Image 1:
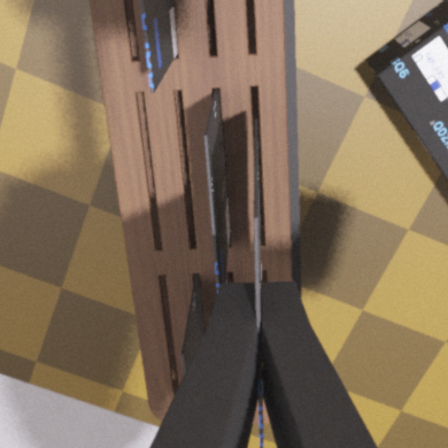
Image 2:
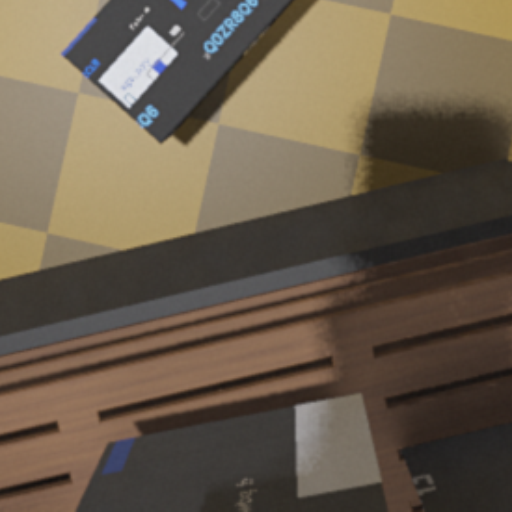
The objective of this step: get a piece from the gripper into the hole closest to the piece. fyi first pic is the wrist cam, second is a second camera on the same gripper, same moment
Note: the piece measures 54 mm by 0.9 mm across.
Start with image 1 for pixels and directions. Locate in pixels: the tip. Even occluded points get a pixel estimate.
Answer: (258,205)
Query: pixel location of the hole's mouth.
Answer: (258,170)
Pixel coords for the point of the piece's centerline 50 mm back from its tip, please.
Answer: (258,270)
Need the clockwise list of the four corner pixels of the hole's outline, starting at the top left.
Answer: (250,86), (258,86), (265,246), (258,246)
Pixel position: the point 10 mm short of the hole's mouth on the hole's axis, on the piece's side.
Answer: (258,180)
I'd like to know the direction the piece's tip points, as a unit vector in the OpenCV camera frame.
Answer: [0.01, -0.42, 0.91]
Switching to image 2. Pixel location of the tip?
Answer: (234,419)
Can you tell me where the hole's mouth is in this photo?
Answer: (215,389)
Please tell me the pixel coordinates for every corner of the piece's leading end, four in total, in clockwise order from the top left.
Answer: (114,440), (354,394), (355,398), (115,445)
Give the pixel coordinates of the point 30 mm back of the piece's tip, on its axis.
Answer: (223,489)
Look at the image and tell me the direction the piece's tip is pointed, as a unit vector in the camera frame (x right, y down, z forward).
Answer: [0.06, 0.00, 1.00]
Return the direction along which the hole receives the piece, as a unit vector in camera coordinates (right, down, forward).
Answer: [0.02, 0.01, 1.00]
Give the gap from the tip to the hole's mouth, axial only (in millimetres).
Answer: 19.6 mm
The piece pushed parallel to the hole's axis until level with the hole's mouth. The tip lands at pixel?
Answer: (235,386)
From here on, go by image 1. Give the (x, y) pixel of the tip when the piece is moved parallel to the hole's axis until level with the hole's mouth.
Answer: (258,184)
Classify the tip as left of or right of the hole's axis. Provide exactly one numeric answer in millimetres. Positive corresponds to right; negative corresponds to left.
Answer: -0.1
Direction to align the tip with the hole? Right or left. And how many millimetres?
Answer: Right, 0.1 mm
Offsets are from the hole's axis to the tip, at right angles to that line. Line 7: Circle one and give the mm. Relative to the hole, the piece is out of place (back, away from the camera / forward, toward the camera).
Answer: Back, away from the camera, 4.7 mm
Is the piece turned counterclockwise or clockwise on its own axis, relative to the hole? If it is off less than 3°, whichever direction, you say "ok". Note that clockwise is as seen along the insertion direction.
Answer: ok
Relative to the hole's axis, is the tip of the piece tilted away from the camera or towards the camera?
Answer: Away
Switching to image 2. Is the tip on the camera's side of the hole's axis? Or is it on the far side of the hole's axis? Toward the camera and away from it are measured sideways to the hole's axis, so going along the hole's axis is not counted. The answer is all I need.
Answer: Camera's side
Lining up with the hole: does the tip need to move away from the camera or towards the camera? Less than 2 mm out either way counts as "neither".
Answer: neither
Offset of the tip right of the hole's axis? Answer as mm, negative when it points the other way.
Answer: +4.6
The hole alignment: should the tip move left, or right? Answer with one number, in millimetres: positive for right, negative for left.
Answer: -4.6
